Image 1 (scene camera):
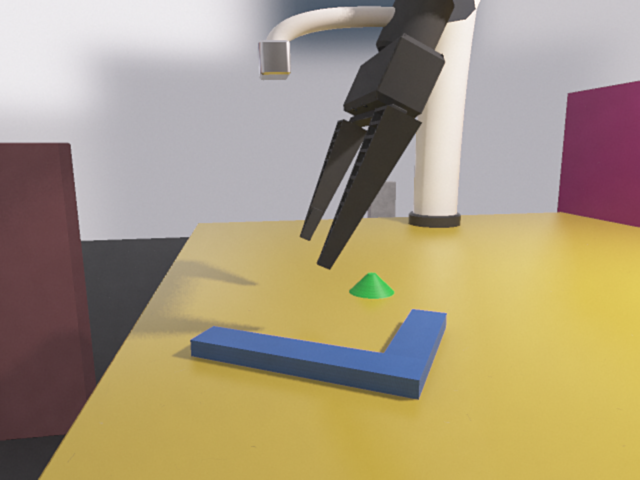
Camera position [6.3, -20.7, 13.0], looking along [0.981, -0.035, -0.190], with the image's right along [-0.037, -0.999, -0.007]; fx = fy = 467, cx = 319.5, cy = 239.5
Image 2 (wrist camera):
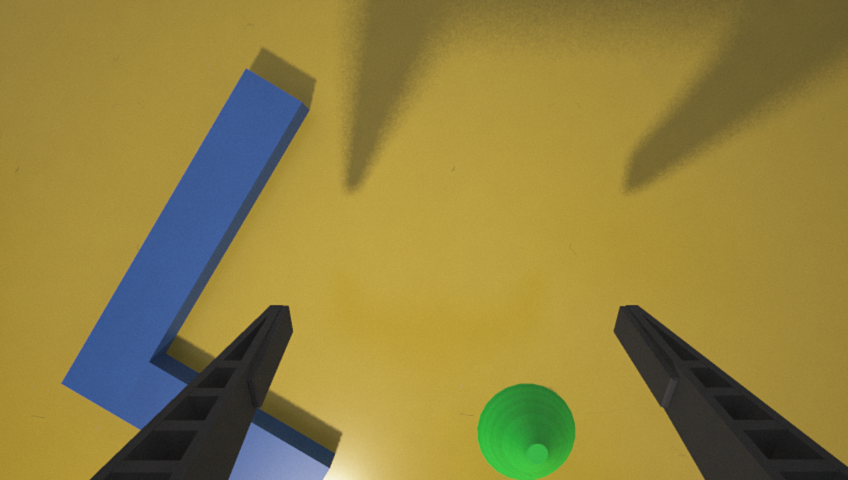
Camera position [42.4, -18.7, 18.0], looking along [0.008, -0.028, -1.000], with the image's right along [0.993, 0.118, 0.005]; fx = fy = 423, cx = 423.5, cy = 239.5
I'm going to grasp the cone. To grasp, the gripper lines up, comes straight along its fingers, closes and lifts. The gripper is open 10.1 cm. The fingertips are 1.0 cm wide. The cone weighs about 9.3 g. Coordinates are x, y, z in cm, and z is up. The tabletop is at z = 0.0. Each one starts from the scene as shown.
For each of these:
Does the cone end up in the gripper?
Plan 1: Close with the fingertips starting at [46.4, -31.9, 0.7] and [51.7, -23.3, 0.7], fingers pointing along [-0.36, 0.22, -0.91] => No
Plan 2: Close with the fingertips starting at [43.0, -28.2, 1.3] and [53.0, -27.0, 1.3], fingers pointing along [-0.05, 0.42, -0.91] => No
